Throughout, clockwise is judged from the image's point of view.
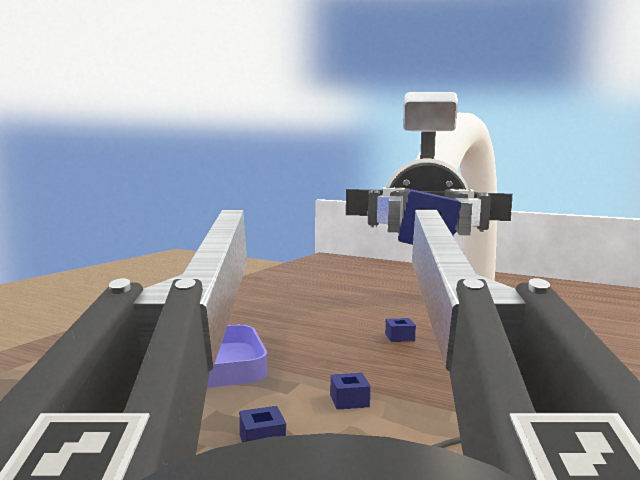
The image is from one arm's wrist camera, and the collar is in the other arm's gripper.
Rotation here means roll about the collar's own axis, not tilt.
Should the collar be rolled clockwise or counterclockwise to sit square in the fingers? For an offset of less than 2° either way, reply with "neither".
counterclockwise

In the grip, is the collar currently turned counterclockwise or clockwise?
clockwise
